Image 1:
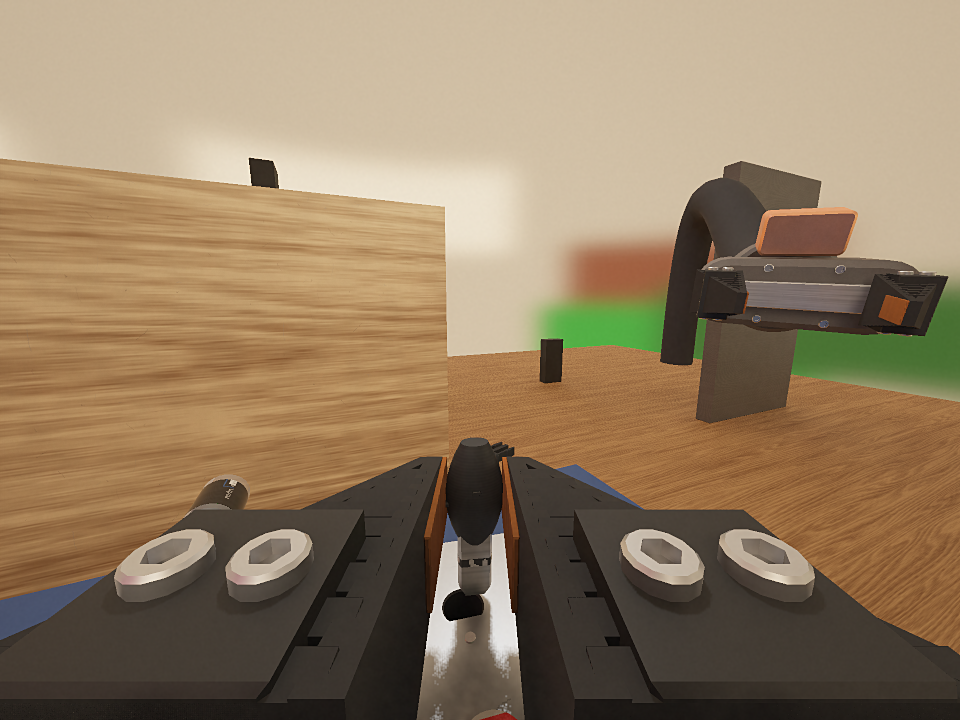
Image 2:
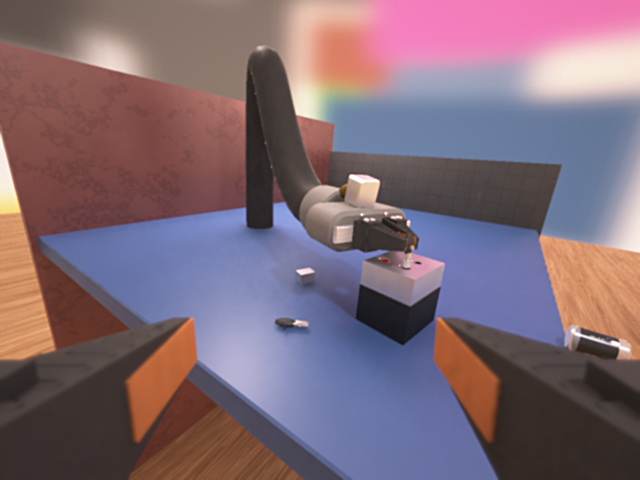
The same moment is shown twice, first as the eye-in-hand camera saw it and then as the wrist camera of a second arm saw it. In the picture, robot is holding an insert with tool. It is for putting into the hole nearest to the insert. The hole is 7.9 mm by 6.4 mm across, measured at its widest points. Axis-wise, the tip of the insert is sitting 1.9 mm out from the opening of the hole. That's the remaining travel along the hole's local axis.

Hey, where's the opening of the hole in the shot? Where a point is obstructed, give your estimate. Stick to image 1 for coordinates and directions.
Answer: (463, 605)

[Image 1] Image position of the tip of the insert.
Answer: (474, 589)

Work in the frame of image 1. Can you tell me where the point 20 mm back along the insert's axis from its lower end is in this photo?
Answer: (474, 507)

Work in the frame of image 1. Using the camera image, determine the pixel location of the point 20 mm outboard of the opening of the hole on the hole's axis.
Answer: (462, 517)

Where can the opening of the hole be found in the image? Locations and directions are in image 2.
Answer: (406, 268)

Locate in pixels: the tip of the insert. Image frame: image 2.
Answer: (406, 267)

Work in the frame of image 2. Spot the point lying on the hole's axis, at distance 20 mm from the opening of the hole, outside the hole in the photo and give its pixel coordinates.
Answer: (409, 248)

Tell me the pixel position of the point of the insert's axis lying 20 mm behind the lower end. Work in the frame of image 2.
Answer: (408, 247)

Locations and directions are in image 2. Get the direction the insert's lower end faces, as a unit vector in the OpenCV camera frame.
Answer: [-0.02, 0.98, 0.22]

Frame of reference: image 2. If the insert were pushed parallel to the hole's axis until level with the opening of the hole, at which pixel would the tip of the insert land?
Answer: (406, 269)

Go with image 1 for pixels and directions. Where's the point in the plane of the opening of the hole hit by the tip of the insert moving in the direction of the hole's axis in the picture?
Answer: (474, 596)

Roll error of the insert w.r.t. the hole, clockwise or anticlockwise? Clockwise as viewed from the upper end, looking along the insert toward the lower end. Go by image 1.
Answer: Clockwise

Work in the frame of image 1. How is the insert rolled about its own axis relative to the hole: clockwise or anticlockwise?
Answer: Clockwise

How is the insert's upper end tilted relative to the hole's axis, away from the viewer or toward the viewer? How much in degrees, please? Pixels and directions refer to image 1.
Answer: 5° toward

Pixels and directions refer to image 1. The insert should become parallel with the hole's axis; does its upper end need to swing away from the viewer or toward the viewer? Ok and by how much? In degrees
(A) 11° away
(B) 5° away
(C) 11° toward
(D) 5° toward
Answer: B

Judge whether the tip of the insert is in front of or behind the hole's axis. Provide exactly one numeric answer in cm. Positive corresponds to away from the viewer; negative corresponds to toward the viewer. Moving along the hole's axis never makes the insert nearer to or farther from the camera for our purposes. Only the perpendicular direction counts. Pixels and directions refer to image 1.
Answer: 0.2

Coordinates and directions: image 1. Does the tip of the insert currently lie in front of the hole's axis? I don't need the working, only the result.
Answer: No

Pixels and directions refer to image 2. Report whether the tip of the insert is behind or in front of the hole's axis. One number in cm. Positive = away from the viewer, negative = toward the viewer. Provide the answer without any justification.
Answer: -0.3
